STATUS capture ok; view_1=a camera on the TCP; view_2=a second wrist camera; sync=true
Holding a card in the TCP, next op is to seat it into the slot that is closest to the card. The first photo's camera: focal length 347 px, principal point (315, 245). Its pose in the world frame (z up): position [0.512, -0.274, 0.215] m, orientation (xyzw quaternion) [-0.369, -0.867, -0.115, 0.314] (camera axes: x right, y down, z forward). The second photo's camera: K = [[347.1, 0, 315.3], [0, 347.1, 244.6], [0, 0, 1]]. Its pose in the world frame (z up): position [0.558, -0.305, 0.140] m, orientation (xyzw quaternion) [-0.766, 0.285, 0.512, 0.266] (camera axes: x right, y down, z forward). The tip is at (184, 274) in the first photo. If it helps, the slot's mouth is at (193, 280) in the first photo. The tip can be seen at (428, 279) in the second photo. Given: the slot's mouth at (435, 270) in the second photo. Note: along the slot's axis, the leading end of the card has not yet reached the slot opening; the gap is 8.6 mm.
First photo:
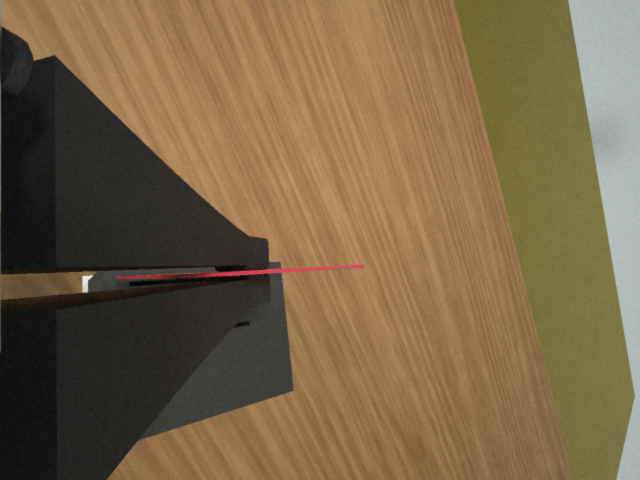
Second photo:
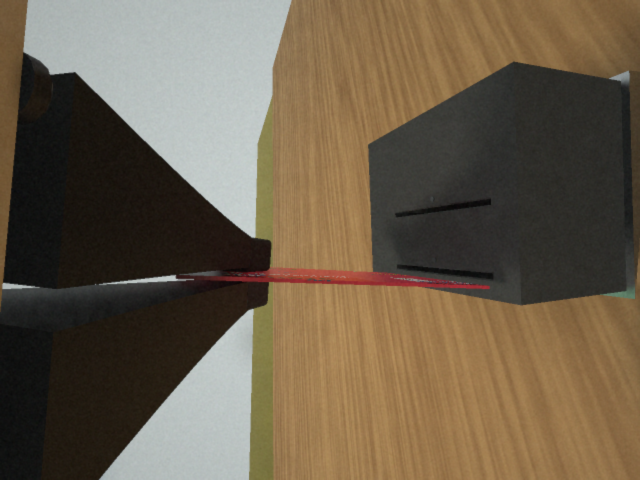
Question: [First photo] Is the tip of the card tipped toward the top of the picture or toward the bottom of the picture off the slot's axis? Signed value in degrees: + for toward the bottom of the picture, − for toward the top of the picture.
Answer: -5.7
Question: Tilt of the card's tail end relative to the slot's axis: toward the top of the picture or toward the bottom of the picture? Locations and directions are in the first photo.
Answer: down
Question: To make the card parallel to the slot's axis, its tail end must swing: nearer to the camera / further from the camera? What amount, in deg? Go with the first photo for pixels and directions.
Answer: 3.7 degrees further
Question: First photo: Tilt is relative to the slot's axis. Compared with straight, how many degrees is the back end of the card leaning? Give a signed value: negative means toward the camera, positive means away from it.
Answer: -3.7°
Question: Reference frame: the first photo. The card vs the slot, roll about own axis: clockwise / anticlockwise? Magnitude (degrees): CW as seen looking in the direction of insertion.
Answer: 0.2 degrees anticlockwise
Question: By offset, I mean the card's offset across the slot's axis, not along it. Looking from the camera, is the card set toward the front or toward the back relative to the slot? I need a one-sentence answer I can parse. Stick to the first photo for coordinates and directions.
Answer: It is set toward the front.
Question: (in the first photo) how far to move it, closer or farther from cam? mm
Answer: farther, 6.0 mm
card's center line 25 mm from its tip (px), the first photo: (204, 273)
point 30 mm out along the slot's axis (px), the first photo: (219, 272)
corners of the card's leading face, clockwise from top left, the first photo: (119, 276), (238, 270), (238, 272), (119, 278)
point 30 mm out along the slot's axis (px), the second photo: (367, 276)
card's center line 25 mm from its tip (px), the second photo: (369, 276)
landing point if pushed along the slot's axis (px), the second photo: (447, 277)
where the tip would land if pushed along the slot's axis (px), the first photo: (178, 276)
